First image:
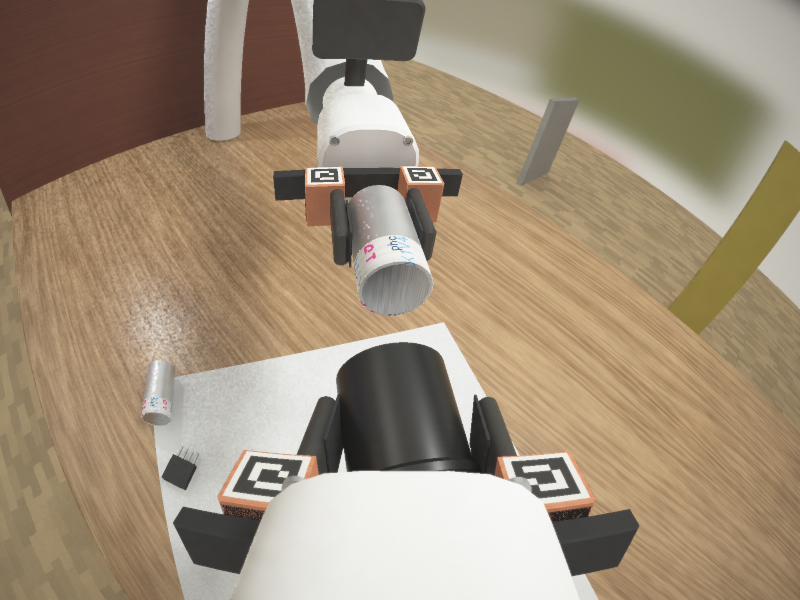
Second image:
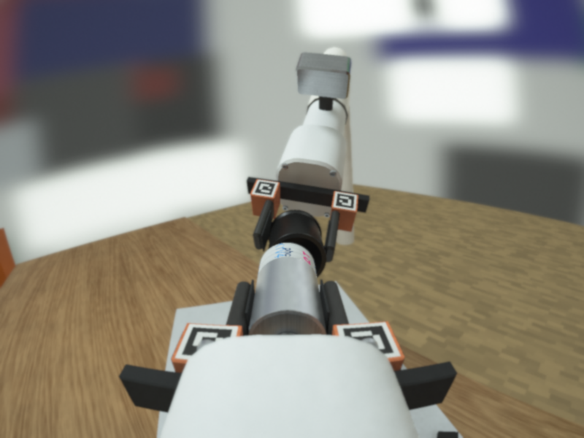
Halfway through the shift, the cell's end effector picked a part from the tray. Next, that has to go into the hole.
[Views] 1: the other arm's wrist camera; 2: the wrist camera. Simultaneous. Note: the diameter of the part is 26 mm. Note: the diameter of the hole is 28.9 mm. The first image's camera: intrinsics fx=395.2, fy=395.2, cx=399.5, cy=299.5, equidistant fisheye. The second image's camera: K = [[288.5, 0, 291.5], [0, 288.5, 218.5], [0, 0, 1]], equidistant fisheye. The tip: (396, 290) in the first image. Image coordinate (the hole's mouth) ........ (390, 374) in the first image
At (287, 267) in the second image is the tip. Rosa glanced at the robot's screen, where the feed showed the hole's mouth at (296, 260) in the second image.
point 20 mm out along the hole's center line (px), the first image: (380, 326)
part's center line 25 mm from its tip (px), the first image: (385, 245)
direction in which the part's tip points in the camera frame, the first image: [0.18, 0.71, -0.68]
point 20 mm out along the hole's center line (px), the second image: (298, 278)
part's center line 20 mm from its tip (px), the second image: (287, 290)
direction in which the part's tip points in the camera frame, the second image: [-0.02, -0.34, 0.94]
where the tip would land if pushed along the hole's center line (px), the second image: (287, 244)
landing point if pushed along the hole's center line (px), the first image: (412, 354)
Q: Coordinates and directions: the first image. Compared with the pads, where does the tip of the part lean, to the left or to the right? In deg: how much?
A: 0°
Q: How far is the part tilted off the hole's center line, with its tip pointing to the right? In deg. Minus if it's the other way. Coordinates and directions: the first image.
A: 0
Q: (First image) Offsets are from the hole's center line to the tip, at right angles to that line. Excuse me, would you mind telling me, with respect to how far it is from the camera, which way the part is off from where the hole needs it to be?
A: Too near the camera
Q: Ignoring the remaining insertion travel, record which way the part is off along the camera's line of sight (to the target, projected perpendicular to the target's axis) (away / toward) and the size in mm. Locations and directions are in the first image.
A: Toward, 8.4 mm
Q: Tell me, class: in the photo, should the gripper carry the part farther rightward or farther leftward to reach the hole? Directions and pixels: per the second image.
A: It should carry it farther rightward.
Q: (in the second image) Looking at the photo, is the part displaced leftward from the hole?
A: Yes
